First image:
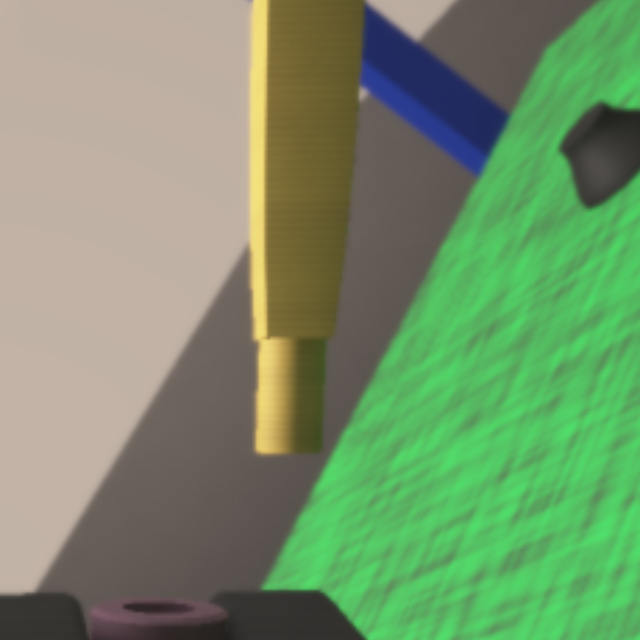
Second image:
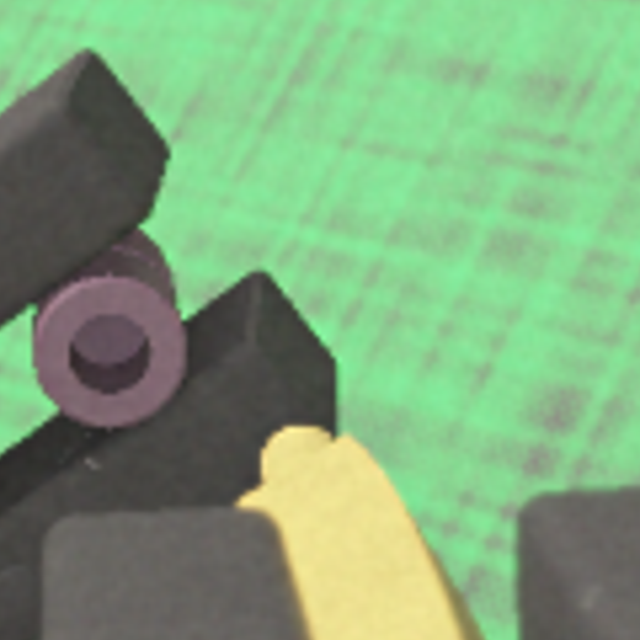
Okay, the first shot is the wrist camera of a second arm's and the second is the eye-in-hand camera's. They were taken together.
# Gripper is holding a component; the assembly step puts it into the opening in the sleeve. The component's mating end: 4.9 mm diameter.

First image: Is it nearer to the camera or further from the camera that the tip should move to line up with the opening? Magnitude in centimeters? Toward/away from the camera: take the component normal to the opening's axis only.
0.8 cm nearer
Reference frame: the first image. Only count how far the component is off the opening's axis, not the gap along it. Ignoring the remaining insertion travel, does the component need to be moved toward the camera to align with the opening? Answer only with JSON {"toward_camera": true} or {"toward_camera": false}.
{"toward_camera": true}
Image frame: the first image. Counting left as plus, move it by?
9 mm
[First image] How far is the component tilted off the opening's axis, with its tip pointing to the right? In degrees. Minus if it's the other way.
0.0
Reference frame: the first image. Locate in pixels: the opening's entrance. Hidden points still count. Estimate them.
(158, 607)
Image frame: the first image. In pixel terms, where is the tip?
(288, 452)
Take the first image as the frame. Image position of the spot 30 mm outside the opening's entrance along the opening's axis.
(169, 182)
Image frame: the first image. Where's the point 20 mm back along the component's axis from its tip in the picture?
(299, 180)
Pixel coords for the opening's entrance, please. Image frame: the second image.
(109, 353)
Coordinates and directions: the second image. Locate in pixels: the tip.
(301, 464)
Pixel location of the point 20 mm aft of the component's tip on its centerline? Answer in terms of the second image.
(335, 562)
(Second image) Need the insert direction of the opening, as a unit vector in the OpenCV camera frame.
[0.01, -0.25, 0.97]
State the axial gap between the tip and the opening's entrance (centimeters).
1.1
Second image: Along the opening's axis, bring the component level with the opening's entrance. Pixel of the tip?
(286, 419)
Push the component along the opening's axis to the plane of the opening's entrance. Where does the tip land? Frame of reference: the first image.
(283, 594)
